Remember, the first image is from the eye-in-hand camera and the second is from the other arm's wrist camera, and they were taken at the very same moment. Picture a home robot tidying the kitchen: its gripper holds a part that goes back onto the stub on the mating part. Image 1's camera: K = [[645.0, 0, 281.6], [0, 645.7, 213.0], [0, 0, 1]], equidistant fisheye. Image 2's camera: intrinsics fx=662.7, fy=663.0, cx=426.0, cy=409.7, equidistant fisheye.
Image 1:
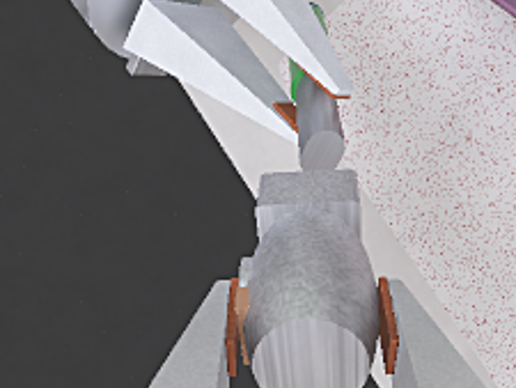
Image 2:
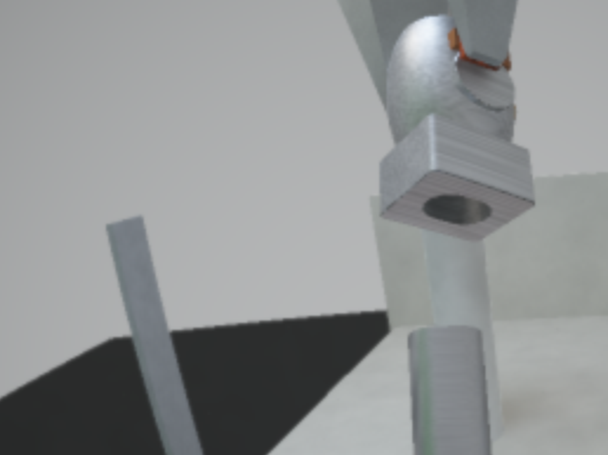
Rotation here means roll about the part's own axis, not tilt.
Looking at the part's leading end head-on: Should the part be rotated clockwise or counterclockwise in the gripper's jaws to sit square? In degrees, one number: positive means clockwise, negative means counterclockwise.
-4.4
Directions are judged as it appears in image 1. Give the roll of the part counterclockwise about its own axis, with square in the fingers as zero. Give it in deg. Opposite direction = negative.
4.4
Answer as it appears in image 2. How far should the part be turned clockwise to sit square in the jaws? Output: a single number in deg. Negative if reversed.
-4.4
